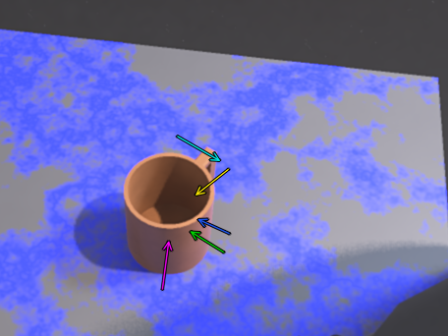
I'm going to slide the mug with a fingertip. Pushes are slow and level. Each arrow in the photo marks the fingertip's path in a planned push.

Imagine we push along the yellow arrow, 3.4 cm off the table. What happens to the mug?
It slides along with almost no turn.
